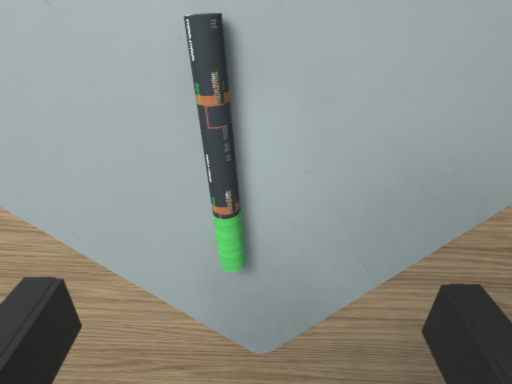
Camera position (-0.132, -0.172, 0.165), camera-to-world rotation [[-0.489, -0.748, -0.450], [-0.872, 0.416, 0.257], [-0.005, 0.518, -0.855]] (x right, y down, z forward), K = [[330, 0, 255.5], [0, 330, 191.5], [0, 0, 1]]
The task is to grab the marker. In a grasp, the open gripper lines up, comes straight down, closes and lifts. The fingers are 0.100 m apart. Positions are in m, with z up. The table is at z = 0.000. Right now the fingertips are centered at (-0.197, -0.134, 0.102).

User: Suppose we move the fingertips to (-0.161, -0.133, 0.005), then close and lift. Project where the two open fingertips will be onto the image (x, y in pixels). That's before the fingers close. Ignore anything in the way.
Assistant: (112, 96) and (319, 100)

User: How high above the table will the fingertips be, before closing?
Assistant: 0.005 m

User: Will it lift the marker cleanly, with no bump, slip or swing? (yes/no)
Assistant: yes

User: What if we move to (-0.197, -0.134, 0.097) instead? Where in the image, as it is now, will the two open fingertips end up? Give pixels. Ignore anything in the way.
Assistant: (82, 289) and (422, 294)

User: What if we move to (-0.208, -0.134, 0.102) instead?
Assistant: (101, 324) and (439, 330)

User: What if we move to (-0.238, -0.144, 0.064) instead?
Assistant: (202, 281) and (435, 284)

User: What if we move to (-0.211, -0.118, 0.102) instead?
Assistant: (68, 345) and (387, 350)
